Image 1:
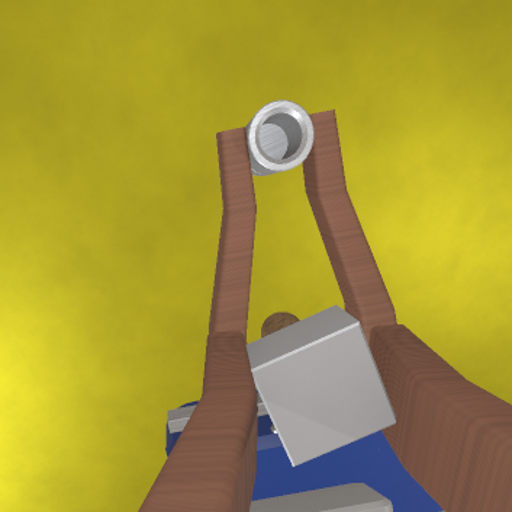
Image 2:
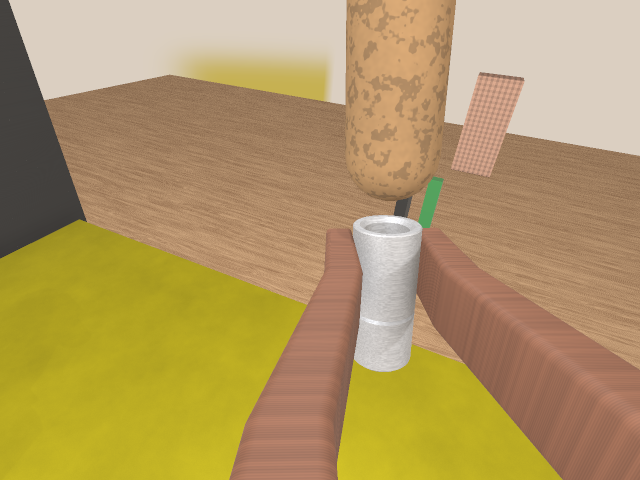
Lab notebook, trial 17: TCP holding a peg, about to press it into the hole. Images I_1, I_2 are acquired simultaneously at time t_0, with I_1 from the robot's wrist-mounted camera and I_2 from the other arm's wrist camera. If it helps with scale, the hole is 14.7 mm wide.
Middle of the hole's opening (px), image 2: (387, 224)
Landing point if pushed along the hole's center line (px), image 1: (268, 312)

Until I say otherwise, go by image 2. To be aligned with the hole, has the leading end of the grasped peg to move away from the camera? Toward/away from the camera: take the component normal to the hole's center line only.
Yes

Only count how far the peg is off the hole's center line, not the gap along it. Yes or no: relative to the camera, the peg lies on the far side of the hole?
No
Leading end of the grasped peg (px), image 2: (389, 198)
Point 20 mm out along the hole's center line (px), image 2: (390, 163)
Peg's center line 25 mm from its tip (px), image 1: (293, 349)
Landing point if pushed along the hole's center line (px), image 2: (381, 332)
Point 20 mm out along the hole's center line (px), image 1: (292, 128)
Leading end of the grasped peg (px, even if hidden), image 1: (278, 328)
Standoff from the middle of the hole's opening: 23.9 mm
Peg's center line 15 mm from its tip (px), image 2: (395, 91)
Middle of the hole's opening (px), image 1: (281, 135)
